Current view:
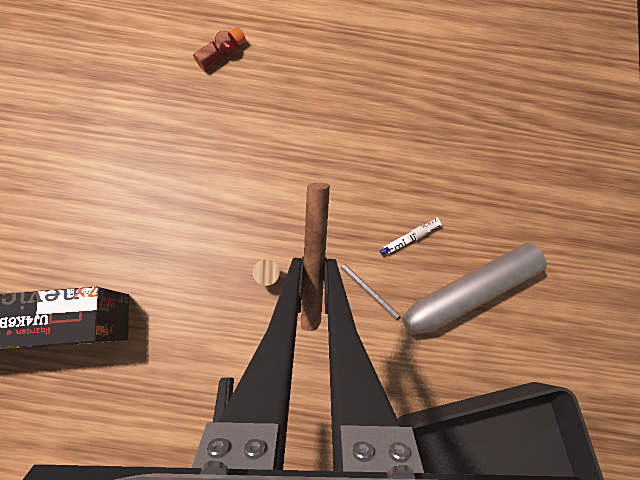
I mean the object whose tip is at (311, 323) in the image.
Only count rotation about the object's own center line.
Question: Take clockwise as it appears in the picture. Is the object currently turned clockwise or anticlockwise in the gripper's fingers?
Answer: clockwise

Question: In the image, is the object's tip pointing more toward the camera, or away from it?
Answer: away
